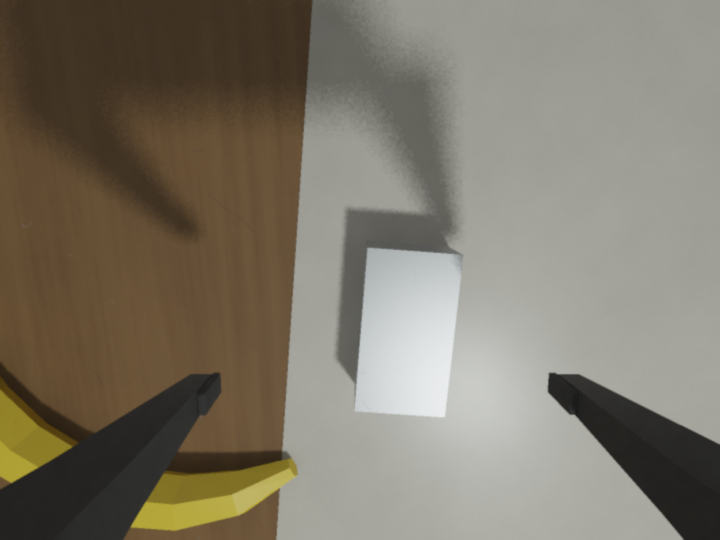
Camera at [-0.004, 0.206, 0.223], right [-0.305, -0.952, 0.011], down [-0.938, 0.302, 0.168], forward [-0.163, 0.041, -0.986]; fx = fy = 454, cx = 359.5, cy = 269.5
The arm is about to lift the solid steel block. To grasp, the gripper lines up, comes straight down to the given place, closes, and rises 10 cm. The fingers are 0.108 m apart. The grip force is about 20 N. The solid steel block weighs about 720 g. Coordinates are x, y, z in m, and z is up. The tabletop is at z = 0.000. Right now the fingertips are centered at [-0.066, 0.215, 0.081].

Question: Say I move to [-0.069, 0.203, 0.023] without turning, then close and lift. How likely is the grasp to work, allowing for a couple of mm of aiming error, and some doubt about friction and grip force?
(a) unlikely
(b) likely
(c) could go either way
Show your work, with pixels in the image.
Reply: Open fingertips: [284, 328] and [520, 328]
Their height above the table: 0.023 m
Way in: clear.
The fingers overlap it by 0.007 m from their tips.
Width at the pads: 0.041 m
Once gripped, the pads press on it head-on.
Weight: about 720 g
Center of mass: [403, 325], 0.001 m horizontally from the middle of where it's gripped
The pads can hold that.
Answer: b

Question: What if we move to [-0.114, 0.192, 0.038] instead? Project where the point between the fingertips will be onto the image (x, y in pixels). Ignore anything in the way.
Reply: [461, 425]

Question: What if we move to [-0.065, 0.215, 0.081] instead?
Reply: [384, 381]

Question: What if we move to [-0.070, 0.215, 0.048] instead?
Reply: [383, 359]

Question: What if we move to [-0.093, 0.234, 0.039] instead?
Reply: [356, 411]

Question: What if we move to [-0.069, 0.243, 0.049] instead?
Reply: [317, 378]

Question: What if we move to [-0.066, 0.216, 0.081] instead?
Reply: [382, 382]

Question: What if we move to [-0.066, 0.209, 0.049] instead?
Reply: [394, 345]

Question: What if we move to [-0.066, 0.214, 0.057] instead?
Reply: [384, 355]
